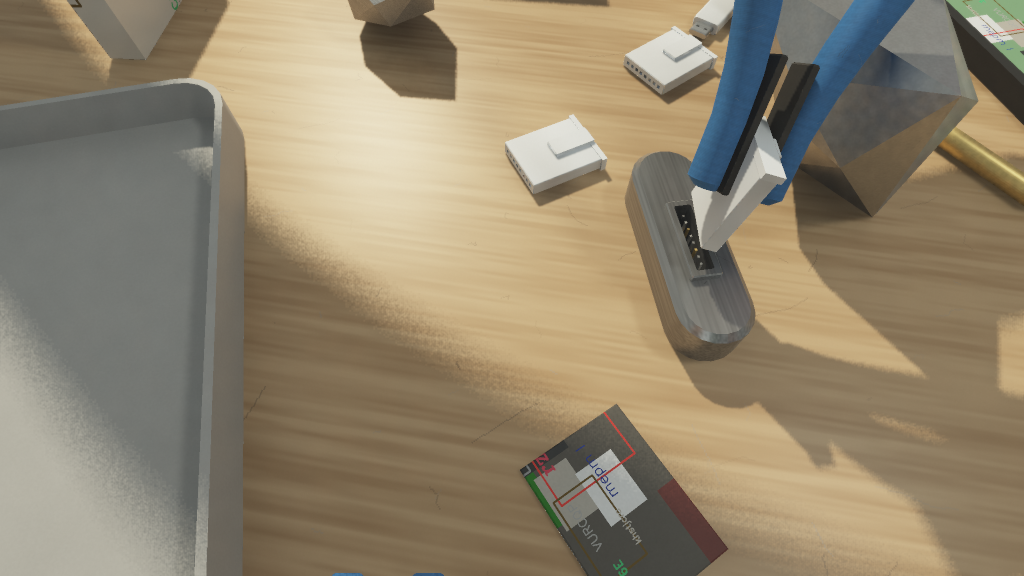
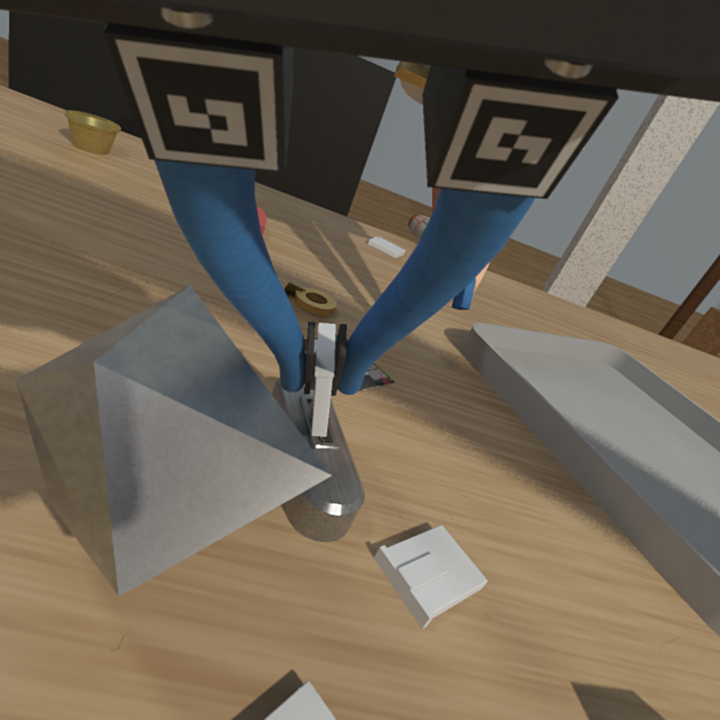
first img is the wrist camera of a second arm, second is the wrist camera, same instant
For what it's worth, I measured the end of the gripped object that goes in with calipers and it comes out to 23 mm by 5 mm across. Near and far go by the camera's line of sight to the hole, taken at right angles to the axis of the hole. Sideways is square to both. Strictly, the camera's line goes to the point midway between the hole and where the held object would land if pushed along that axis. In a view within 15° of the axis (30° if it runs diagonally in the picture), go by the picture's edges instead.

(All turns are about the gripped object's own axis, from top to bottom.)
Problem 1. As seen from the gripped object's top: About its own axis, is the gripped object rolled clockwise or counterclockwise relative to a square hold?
clockwise
